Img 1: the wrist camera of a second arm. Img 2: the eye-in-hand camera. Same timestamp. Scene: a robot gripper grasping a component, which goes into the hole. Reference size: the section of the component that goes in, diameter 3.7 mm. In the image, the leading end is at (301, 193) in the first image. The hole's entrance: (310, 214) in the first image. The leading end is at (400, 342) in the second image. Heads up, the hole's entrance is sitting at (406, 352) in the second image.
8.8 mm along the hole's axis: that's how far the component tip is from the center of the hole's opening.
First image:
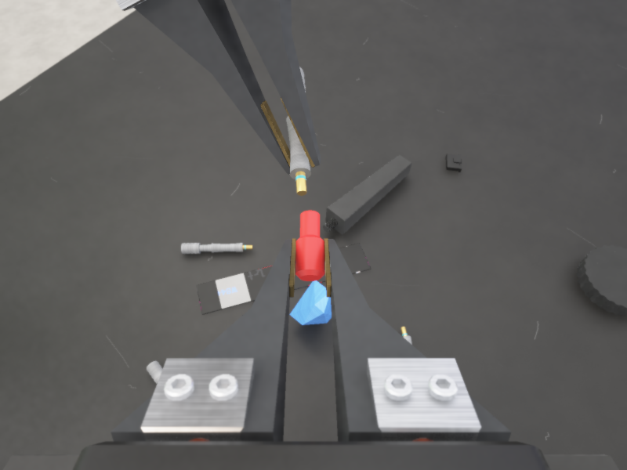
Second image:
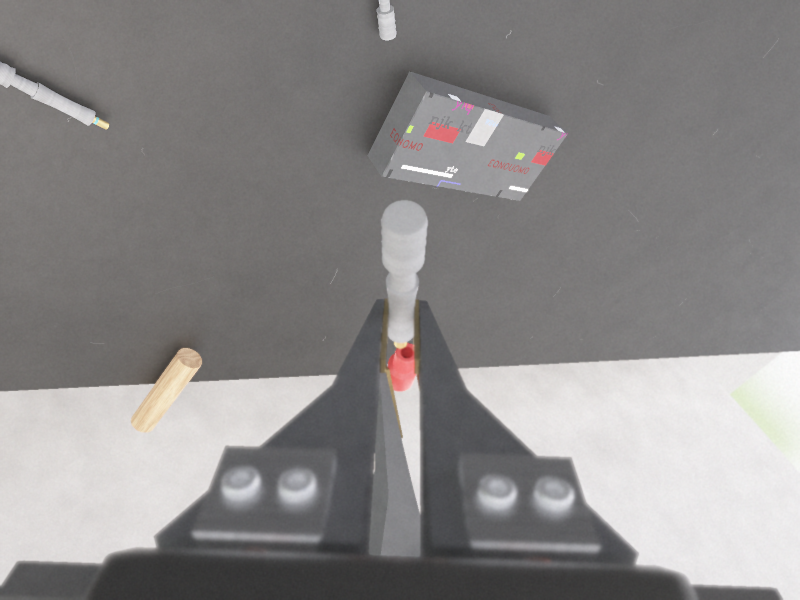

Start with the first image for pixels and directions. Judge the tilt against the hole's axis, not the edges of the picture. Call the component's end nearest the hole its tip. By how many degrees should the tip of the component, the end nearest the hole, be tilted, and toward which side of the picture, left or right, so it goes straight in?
4° to the left
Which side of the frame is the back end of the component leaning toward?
Left
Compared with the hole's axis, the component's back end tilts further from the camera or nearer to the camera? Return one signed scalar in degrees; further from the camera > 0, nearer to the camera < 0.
4
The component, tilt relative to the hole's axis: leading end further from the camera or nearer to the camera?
nearer
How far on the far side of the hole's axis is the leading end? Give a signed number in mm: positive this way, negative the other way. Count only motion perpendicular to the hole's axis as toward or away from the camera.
0.5
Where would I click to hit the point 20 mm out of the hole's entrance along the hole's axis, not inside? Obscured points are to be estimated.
(310, 166)
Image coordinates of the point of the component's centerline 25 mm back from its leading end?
(297, 138)
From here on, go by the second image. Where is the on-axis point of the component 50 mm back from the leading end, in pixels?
(403, 245)
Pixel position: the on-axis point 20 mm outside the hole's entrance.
(415, 324)
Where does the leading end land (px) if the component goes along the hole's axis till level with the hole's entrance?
(397, 354)
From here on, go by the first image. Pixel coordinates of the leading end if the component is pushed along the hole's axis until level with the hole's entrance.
(301, 214)
